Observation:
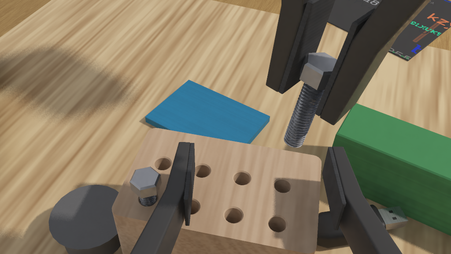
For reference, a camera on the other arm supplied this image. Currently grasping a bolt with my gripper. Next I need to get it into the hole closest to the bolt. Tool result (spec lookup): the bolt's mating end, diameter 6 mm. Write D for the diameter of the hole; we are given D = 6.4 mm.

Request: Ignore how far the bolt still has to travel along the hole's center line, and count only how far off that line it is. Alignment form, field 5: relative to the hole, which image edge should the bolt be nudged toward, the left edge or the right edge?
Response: Right edge

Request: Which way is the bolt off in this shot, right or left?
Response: It's off to the left.

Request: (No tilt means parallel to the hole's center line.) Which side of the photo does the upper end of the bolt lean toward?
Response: The right.

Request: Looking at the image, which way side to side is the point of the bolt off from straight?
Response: Left

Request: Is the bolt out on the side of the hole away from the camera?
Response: Yes

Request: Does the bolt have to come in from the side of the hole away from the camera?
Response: Yes

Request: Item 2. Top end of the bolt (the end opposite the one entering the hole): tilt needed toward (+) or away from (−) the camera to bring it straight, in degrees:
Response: 4°

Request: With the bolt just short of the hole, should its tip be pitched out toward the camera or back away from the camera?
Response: Back away from the camera
